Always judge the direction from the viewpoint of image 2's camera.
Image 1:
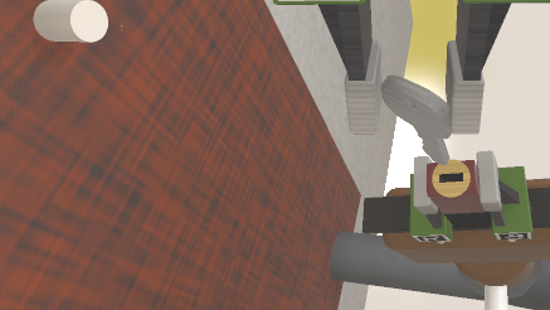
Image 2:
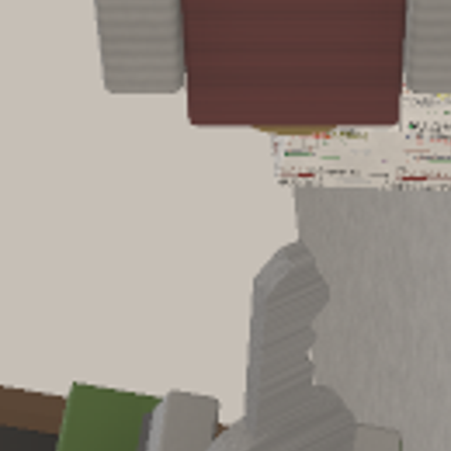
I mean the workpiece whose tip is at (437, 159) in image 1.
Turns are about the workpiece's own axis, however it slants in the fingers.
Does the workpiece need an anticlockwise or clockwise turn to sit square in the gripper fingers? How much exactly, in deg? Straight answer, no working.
clockwise, 32.1°
